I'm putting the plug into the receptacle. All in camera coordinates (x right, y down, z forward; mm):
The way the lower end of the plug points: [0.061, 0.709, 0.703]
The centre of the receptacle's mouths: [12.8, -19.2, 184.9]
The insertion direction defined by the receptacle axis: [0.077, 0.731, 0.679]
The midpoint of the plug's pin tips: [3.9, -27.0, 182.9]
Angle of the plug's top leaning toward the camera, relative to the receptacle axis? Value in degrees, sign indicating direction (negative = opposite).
+2
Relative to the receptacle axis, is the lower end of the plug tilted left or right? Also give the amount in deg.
left, 1 deg
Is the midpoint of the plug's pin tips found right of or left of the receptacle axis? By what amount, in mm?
left, 8.3 mm
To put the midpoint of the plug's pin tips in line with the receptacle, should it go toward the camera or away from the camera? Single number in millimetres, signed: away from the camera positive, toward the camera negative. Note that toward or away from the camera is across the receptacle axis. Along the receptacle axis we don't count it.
-3.9
